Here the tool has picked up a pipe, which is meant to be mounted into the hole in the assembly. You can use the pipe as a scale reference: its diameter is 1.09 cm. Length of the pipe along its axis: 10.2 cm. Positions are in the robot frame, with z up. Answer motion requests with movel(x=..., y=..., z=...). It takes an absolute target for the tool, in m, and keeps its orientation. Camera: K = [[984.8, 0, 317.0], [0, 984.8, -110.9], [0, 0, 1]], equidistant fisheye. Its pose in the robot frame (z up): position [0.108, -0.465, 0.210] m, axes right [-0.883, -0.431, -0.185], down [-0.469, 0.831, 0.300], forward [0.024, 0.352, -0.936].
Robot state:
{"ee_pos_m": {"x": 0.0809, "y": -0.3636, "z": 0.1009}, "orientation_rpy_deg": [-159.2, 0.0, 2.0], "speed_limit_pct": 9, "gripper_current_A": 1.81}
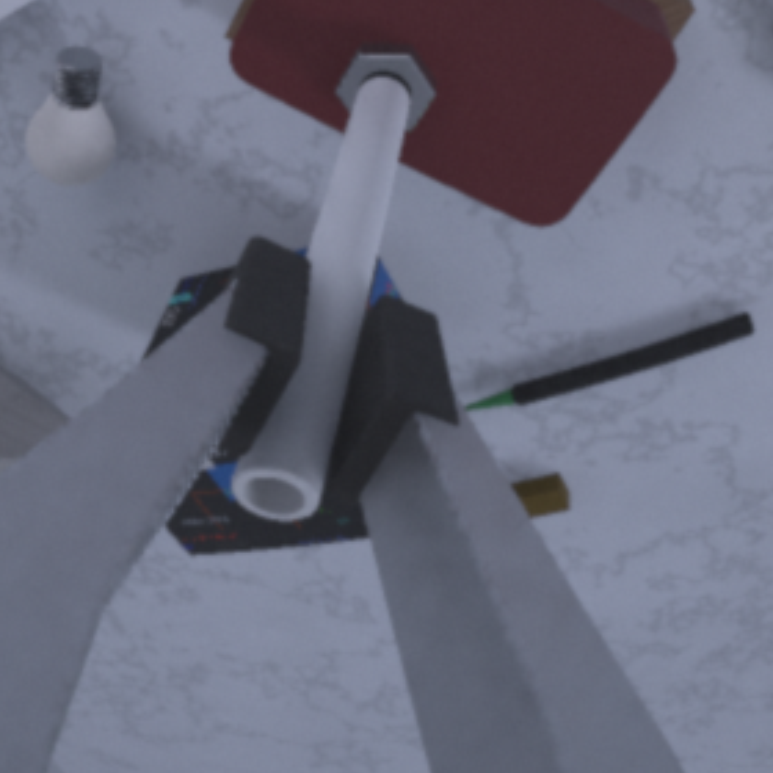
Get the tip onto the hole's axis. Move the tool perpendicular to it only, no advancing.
movel(x=0.0809, y=-0.3638, z=0.1009)
